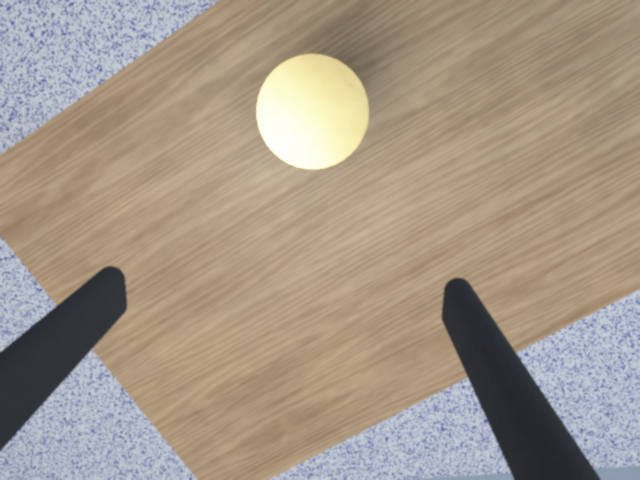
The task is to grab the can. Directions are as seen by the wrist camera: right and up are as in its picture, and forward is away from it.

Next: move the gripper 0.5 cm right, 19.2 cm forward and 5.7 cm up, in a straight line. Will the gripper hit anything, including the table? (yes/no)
no

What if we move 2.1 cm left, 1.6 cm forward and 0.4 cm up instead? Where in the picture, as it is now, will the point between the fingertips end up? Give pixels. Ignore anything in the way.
(209, 273)

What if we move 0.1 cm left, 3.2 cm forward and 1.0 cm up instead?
(287, 249)

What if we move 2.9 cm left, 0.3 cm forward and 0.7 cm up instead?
(166, 264)

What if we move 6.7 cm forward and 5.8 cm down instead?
(296, 434)

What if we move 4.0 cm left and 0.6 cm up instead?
(118, 270)

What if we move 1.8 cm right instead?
(358, 294)

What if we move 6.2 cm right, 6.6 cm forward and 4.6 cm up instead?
(469, 150)

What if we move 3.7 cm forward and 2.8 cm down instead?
(292, 375)
